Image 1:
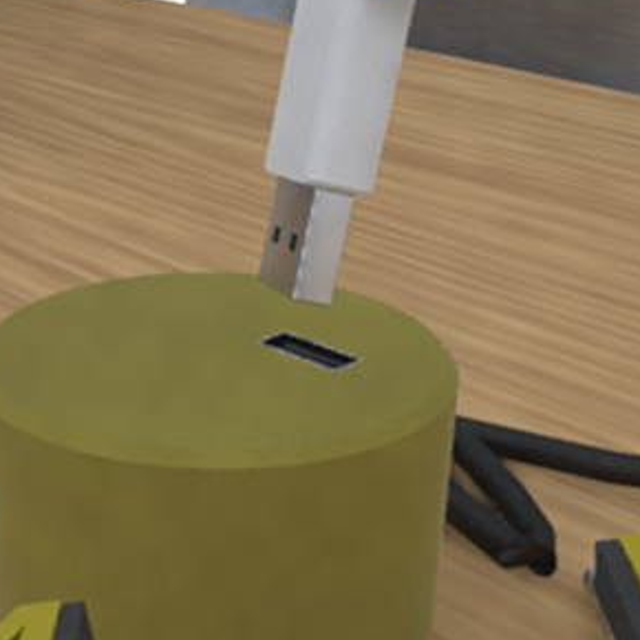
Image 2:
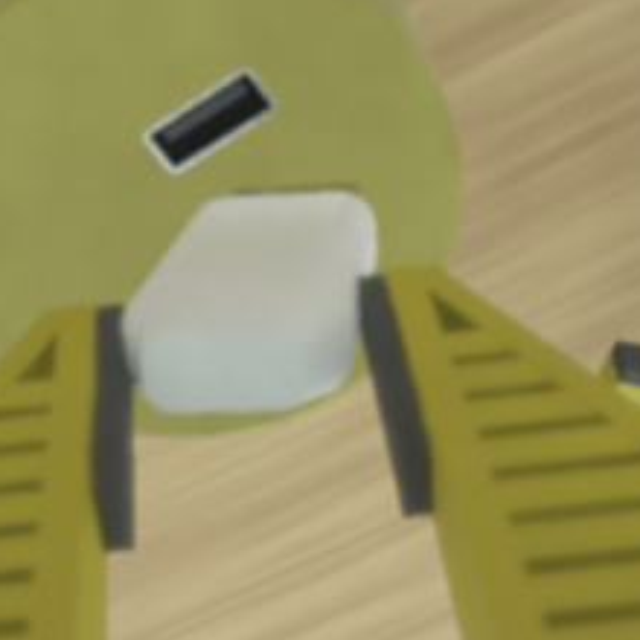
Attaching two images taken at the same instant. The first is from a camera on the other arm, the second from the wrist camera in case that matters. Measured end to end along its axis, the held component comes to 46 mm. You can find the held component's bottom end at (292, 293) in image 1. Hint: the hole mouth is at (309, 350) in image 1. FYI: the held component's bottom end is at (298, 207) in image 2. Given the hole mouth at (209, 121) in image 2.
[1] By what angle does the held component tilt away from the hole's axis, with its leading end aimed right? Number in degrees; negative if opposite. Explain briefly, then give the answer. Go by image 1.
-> Leading end at (292, 293)
20 mm back along its center line: (331, 107)
If it were straight, that would be at (299, 107)
The difference has a component of 32.9 px right
At about 9.54 px/mm, that's 32.9 / 9.54 = 3.4 mm
Its back end leans asin(3.4 / 20) = 10° that way, so its leading end points left
So: -10
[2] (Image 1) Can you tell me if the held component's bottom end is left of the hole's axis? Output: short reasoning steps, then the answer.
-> Leading end at (292, 293), hole at (309, 350)
Gap along the axis ≈ 10.5 mm
Pushed straight in, it lands at (289, 380)
Its miss has a component of 18.0 px left
Scale that way ≈ 8.44 px/mm
Offset = 18.0 / 8.44 = 2.1 mm
So: Yes
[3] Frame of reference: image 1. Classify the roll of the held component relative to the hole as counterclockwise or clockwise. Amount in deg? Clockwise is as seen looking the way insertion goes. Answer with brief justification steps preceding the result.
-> Across its leading end, its midline runs from (274, 290) to (311, 296)
Matched to the hole, that would run from (279, 292) to (305, 294)
So it's rolled about 29° clockwise
So: Clockwise, 29°
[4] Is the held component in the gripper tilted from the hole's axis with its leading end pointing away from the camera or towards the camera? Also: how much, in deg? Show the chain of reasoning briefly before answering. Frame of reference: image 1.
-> If it were straight, the held component would be seen about 71° from end-on
It's seen about 83° from end-on
Its back end leans 83 - 71 = 12° away from the camera, so its leading end points towards the camera
So: Towards, 12°
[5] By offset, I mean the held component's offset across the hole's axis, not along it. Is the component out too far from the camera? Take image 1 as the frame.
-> No
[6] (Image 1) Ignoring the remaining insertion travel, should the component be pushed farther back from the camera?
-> Yes.
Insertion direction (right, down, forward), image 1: [-0.05, 0.87, 0.50]
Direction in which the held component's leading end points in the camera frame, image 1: [-0.22, 0.93, 0.29]
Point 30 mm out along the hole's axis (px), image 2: (209, 264)
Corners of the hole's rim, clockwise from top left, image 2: (146, 135), (246, 70), (273, 107), (174, 170)
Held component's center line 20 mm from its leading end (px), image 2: (273, 263)
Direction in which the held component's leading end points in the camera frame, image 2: [0.15, -0.26, 0.95]
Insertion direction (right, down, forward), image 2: [-0.01, -0.47, 0.88]
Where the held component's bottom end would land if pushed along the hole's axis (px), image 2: (293, 161)
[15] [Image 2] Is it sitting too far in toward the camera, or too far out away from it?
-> Too far out away from it
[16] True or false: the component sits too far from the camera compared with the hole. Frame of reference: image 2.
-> True
